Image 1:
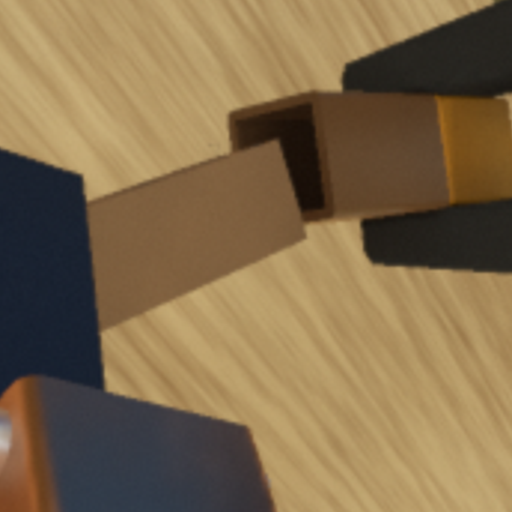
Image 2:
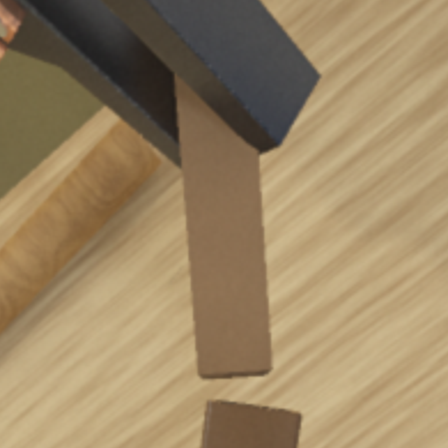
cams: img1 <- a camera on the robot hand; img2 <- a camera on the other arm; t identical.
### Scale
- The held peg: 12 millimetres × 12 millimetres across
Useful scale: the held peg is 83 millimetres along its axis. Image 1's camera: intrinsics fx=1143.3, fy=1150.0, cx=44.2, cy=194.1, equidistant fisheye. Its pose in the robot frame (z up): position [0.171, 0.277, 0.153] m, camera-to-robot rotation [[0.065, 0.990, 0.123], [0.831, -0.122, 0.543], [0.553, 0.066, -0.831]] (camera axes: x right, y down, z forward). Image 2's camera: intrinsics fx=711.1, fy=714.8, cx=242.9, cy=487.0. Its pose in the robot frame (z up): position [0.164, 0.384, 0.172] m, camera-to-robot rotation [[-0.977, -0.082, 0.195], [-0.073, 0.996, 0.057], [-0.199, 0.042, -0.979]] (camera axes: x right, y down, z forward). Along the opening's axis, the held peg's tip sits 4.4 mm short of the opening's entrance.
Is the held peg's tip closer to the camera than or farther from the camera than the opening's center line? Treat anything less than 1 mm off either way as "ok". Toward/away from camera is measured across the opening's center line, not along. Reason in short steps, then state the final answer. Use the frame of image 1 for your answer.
Image 1: leading end at (259, 196), opening at (278, 162)
Image 2: leading end at (235, 376), opening at (254, 406)
Let g be the gap along the axis, d the offset away from image 1's camera, and s the offset downward in image 1
s ≈ 3.9 mm
In image 1 it looks 2.5 mm out along the axis: 0.65 g + 0.76 d - 0.02 s = 2.5
In image 2 it looks 4.4 mm out along the axis: 1.0 g + 0.03 d = 4.4
Solving: g = 4.4 mm, d = -0.4 mm
Answer: ok
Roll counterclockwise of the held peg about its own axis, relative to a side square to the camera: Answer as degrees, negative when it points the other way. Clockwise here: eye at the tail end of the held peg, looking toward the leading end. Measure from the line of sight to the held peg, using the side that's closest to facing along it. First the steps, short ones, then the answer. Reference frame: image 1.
Across its leading end, its midline runs from (245, 152) to (272, 240)
Square to the camera, that would run from (242, 153) to (276, 239)
So it's rolled about 6° clockwise
Answer: -6
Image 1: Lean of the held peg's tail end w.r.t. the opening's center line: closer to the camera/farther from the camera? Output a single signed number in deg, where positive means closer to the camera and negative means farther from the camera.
0
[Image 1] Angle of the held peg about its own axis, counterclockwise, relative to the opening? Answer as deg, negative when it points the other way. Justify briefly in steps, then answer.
Across its leading end, its midline runs from (245, 152) to (272, 240)
Matched to the opening, that would run from (247, 152) to (271, 240)
So it's rolled about 3° counterclockwise
Answer: 3
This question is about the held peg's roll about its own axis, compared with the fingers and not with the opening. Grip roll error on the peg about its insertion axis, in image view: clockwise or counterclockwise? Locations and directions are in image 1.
clockwise
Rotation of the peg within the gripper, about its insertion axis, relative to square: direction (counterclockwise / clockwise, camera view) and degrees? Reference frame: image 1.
clockwise, 27°
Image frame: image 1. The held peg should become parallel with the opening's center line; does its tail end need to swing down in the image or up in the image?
up
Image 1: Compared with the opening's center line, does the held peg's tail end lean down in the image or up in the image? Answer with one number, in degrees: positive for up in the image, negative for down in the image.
-12
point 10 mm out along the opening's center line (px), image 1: (223, 165)
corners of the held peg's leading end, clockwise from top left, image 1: (214, 161), (278, 143), (306, 234), (240, 246)
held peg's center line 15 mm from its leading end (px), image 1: (172, 231)
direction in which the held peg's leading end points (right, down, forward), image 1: [0.77, -0.25, 0.59]
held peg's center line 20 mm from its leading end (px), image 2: (226, 252)
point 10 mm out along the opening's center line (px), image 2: (263, 345)
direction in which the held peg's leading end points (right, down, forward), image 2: [0.07, 0.99, 0.11]
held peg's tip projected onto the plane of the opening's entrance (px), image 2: (231, 402)
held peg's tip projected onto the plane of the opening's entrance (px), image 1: (282, 195)
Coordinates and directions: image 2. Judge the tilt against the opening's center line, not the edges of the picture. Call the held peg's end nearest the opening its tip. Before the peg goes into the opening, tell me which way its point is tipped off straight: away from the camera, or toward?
Toward
